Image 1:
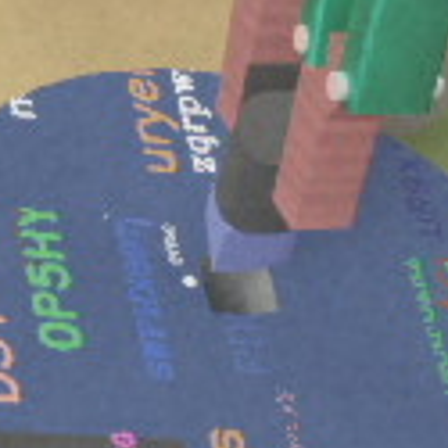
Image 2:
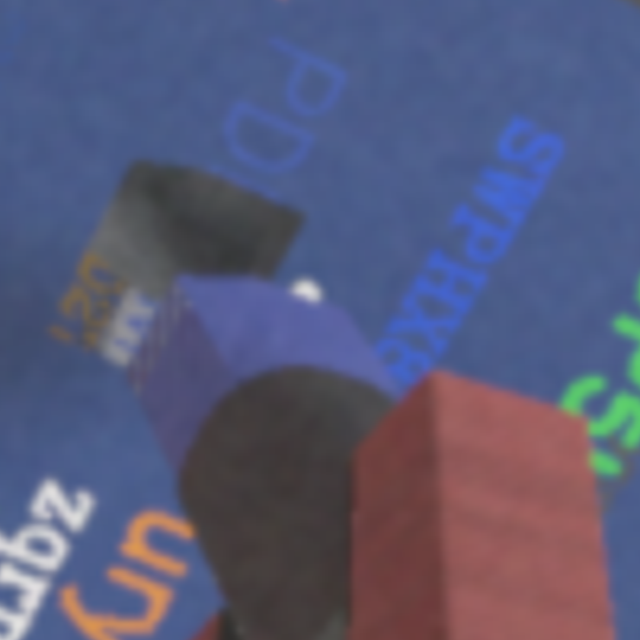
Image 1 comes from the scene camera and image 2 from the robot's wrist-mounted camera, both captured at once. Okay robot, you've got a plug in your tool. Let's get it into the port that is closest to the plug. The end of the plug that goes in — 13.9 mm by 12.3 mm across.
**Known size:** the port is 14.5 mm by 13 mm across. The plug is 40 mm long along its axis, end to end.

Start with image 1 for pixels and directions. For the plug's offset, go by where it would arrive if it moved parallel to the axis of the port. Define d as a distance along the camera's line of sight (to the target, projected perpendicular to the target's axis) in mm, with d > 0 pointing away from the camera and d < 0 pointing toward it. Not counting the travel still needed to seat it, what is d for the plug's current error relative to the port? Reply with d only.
-2.8

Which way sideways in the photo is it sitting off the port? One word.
left

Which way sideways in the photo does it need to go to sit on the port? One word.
right

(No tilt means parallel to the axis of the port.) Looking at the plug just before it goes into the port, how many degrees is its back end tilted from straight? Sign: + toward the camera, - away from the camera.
+19°

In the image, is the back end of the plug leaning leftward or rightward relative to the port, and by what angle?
Leftward, 8°

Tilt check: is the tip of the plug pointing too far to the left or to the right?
right
